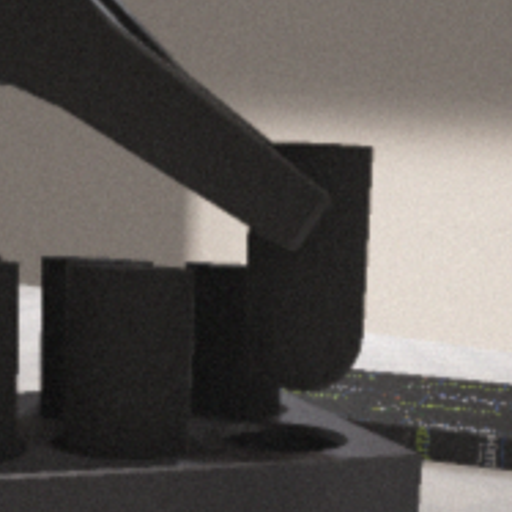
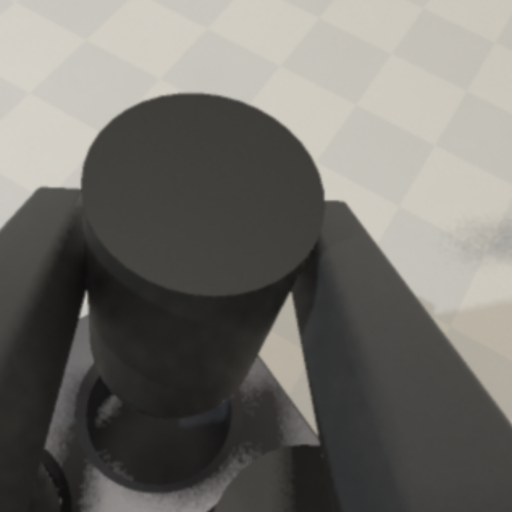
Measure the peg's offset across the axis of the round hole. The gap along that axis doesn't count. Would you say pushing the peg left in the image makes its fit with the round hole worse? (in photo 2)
No
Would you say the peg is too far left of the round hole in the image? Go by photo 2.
No
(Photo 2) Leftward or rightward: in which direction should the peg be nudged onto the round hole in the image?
Leftward
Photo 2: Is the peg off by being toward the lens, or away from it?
Away from the lens, 4.7 mm.
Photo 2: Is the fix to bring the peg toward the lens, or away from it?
Toward the lens, 4.7 mm.
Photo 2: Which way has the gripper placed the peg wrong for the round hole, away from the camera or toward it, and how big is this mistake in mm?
Away from the camera, 4.7 mm.
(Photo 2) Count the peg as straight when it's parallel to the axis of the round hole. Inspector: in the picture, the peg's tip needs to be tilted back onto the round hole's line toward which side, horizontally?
Right
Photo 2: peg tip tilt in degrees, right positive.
-3.6
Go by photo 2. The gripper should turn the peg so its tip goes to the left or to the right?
So the tip goes to the right.
